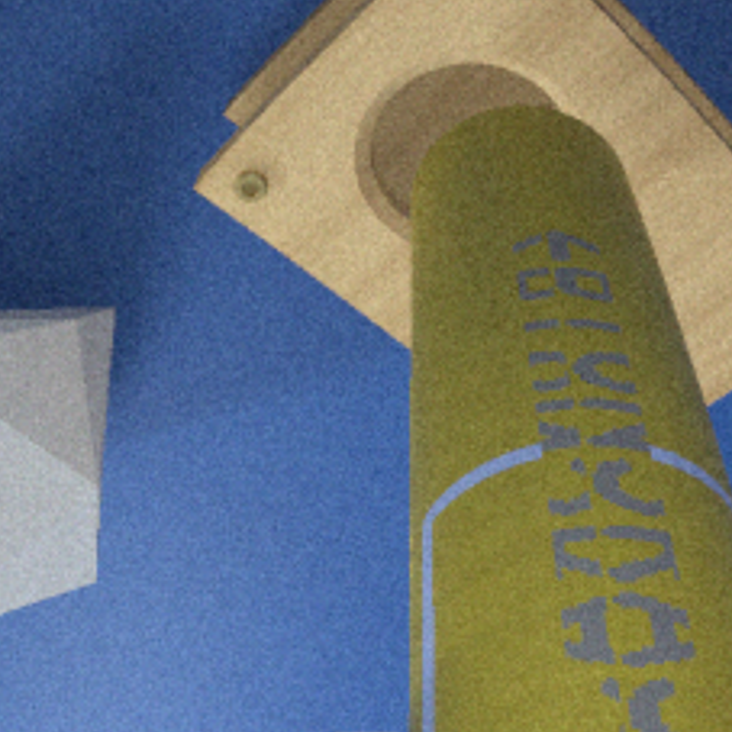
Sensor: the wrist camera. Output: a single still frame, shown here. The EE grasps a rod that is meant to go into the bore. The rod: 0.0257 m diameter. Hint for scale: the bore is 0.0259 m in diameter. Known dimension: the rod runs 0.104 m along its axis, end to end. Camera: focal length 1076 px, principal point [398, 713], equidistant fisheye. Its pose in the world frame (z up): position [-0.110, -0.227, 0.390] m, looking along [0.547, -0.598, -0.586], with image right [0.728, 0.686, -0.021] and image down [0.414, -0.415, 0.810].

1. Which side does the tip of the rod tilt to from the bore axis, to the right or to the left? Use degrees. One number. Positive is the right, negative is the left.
-1
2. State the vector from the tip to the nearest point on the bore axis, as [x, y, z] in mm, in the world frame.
[-3.3, -4.1, 0.0]
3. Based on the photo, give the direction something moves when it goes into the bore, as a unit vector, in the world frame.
[0.00, 0.00, -1.00]
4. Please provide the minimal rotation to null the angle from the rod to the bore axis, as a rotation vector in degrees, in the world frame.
[0, 0, 0]
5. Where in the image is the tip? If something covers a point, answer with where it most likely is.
[519, 196]
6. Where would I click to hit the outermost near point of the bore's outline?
[458, 68]
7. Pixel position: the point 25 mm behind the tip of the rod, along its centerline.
[538, 306]
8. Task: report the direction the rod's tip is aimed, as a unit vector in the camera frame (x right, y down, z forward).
[0.01, -0.81, 0.59]
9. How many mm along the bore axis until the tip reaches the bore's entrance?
11.8 mm
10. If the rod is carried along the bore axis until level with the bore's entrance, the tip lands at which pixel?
[513, 156]
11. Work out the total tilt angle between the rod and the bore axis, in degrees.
1
